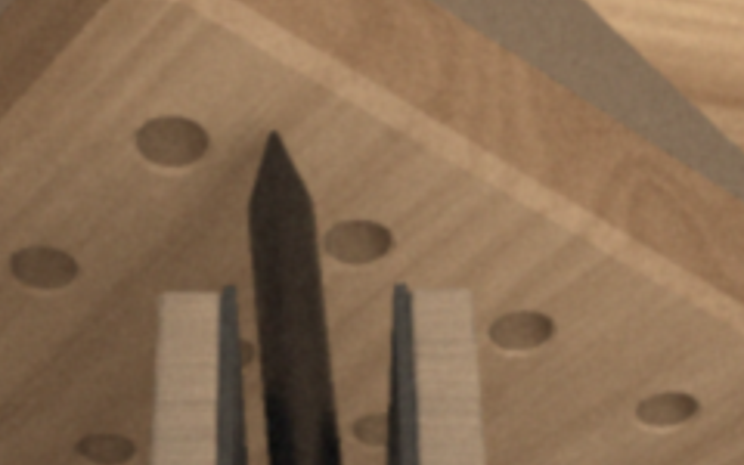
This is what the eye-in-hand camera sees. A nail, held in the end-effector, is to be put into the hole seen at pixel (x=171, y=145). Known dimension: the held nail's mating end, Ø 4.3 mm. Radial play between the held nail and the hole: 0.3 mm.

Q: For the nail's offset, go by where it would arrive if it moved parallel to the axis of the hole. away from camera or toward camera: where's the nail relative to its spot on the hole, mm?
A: toward camera, 3.6 mm
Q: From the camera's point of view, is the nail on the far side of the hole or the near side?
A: The near side
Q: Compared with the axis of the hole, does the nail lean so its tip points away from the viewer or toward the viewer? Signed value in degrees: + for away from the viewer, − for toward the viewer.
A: -1
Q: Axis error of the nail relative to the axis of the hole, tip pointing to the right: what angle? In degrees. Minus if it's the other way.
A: -4
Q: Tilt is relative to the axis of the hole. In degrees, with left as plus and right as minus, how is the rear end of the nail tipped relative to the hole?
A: -4°
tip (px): (273, 133)
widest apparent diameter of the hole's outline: 72 px
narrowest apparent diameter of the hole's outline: 51 px
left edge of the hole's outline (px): (135, 144)
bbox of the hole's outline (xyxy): [135, 119, 207, 171]
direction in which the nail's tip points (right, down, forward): [-0.07, -0.83, 0.55]
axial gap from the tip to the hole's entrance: 2.1 mm
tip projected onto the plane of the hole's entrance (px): (273, 110)
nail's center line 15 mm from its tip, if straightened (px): (272, 310)
